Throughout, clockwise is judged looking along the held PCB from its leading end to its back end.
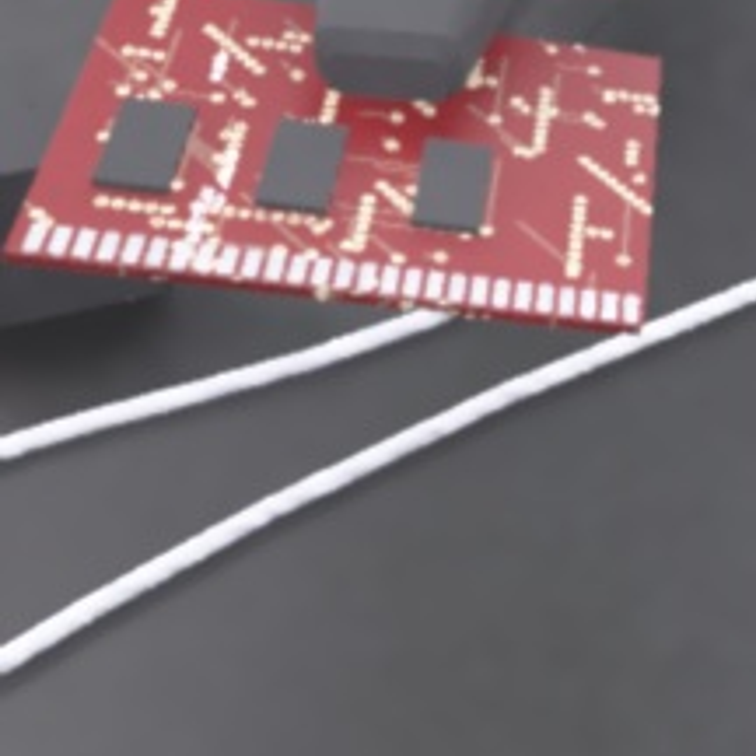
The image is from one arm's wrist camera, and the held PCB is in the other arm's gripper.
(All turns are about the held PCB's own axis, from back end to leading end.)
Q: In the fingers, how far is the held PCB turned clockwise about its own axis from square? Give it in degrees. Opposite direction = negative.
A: 10

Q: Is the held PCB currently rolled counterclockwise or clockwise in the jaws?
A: clockwise
